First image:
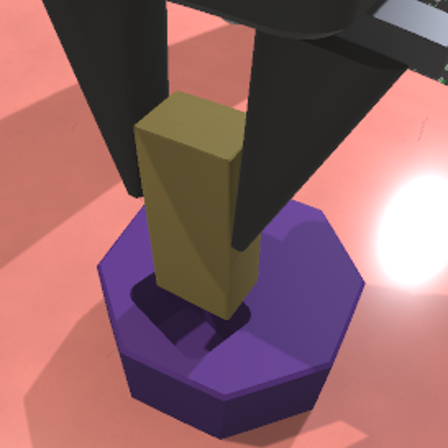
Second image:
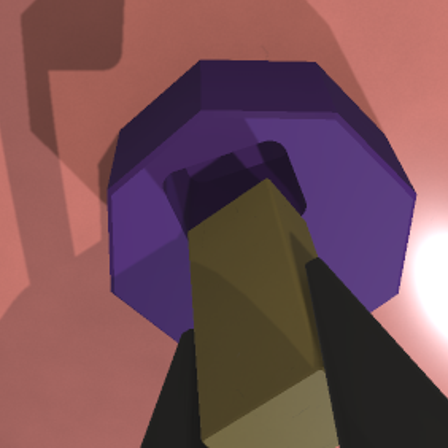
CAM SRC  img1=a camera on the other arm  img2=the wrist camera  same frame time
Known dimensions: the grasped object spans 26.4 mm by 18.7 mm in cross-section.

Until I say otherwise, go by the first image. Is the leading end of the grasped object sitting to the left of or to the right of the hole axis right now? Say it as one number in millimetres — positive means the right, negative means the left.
5.5

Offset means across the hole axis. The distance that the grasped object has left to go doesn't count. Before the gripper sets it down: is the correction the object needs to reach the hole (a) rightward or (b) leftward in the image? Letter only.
b

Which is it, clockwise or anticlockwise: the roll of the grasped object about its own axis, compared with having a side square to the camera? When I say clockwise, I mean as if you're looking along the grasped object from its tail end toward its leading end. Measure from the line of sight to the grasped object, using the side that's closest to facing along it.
Clockwise

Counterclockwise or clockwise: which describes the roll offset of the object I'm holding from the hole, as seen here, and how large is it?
Counterclockwise, 16°.

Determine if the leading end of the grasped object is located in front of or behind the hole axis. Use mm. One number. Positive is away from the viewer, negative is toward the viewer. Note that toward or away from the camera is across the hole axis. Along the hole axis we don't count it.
5.1

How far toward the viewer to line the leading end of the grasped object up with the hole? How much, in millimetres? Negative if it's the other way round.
5.1

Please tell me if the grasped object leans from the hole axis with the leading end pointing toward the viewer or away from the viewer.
Toward
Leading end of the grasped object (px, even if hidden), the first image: x=207, y=282
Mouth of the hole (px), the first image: x=189, y=303
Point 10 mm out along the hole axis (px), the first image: x=189, y=285
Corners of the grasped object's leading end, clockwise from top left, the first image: x=189, y=248, x=257, y=280, x=227, y=320, x=157, y=284
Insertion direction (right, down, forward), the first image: [0.01, 0.57, 0.82]
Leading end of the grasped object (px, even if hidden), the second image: x=247, y=227
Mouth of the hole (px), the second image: x=235, y=196
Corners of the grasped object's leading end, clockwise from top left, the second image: x=188, y=232, x=267, y=178, x=305, y=223, x=228, y=273
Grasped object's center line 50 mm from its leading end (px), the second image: x=279, y=383
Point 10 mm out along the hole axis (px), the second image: x=237, y=219
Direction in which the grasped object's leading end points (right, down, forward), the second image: [-0.08, -0.38, 0.92]
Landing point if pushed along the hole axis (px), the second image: x=245, y=217
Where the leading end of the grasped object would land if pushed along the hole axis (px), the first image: x=207, y=290
